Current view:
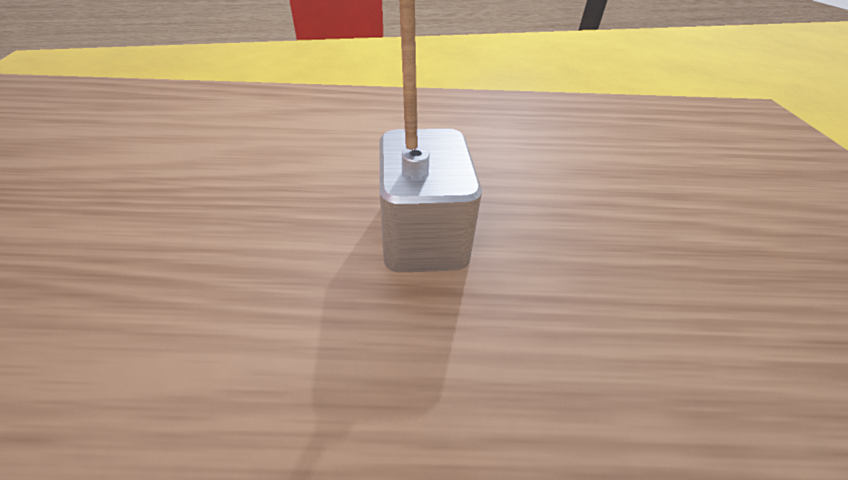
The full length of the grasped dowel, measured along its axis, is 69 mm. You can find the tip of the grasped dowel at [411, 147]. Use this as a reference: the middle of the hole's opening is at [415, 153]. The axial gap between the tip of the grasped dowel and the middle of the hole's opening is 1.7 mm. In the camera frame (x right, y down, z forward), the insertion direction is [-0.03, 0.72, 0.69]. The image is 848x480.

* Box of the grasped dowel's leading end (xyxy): [405, 145, 417, 150]
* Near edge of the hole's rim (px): [415, 156]
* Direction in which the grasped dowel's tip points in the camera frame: [0.02, 0.80, 0.60]
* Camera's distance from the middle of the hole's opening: 13.8 cm
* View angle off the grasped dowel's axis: 67°
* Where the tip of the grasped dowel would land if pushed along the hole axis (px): [411, 151]
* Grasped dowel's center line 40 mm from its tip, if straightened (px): [413, 22]
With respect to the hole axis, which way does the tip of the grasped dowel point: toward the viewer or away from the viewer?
Toward
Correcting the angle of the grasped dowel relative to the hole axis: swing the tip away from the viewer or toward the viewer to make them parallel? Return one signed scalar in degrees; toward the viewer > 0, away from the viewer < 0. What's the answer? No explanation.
-7
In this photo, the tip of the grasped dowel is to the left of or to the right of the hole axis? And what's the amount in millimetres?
Left, 1 mm
